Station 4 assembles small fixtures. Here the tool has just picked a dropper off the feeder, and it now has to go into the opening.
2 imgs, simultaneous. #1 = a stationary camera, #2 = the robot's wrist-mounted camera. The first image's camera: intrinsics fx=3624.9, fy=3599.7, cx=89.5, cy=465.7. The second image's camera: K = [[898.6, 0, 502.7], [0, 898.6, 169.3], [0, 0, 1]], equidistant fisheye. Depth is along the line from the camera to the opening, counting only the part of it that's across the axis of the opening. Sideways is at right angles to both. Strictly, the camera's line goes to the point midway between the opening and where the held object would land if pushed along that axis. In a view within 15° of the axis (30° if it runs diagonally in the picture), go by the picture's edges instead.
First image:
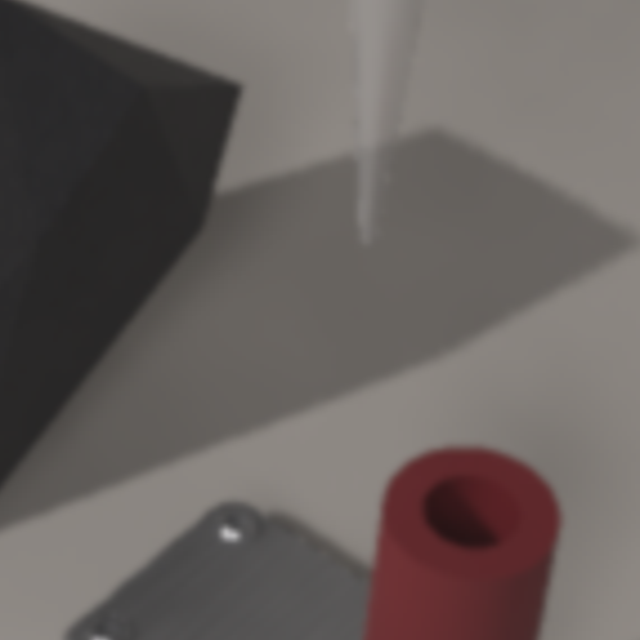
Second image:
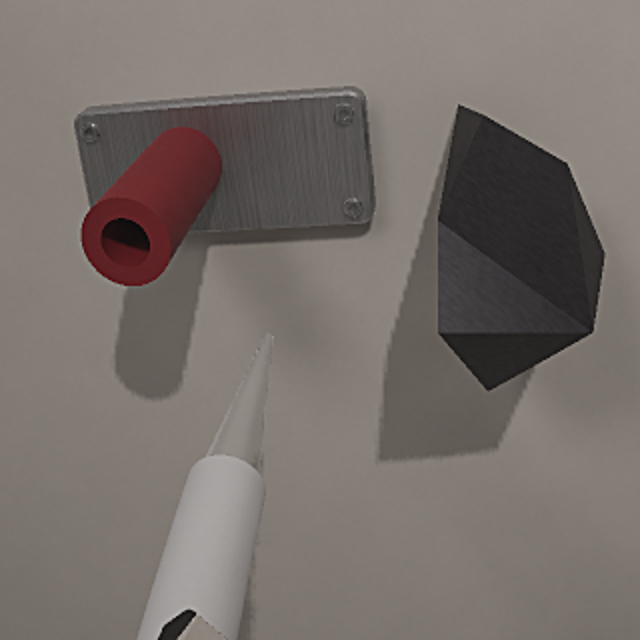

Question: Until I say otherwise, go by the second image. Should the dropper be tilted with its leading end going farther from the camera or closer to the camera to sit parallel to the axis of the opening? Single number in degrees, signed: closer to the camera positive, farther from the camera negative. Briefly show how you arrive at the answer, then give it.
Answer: If it were straight, the dropper would be seen about 32° from end-on
It's seen about 31° from end-on
Its rear end leans 32 - 31 = 1° closer to the camera, so its leading end points farther from the camera
=> 1
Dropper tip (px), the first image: (367, 239)
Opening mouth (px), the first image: (471, 511)
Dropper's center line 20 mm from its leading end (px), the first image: (377, 120)
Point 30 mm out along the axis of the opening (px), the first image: (499, 338)
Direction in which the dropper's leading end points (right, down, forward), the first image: [0.00, 0.67, 0.74]
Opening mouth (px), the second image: (125, 242)
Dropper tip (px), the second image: (268, 336)
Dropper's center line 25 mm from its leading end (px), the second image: (250, 401)
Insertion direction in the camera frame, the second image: [-0.07, -0.34, 0.94]
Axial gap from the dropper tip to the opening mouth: 10.7 mm
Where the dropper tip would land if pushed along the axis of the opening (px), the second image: (276, 312)
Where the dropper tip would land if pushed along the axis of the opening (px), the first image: (360, 299)
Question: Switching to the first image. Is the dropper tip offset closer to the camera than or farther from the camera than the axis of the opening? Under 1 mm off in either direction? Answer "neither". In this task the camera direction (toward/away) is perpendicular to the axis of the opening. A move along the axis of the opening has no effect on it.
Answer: Farther
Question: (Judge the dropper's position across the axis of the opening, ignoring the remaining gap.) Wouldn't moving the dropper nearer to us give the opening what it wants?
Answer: Yes
